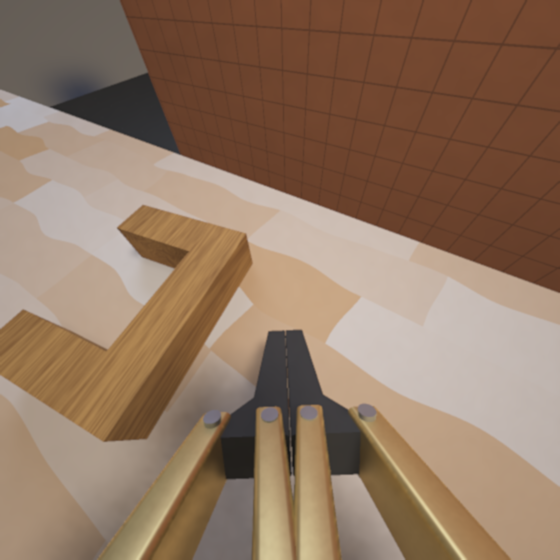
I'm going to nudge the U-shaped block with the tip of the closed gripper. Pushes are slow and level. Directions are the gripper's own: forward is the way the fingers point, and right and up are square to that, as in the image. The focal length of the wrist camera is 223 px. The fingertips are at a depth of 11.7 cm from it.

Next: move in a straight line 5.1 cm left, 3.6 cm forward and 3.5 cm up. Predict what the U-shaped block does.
It slides, and turns counterclockwise by about 20° (seen from above).
